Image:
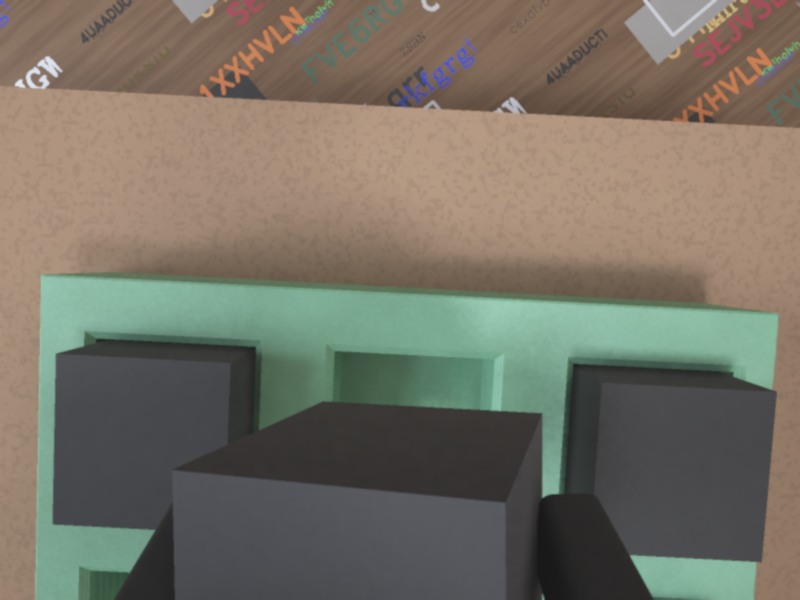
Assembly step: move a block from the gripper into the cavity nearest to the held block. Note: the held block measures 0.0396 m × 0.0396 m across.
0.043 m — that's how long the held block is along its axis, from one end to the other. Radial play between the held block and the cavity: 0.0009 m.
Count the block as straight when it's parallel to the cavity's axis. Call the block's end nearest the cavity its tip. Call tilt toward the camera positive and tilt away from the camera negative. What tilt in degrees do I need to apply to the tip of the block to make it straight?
+3°
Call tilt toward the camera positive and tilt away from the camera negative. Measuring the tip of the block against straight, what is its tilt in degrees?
-3°
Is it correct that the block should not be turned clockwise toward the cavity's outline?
No
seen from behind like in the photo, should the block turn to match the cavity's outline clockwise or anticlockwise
clockwise
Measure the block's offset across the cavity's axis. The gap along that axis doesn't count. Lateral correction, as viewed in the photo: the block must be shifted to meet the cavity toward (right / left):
Left
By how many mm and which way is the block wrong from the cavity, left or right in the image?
2.4 mm right
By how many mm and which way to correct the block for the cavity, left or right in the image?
2.4 mm left
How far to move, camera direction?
0.6 mm toward the camera.
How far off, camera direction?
0.6 mm too far from the camera.
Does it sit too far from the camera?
Yes.
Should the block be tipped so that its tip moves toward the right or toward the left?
Its tip should move toward the left.
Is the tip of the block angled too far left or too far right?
Too far right
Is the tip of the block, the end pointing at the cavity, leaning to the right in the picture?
Yes
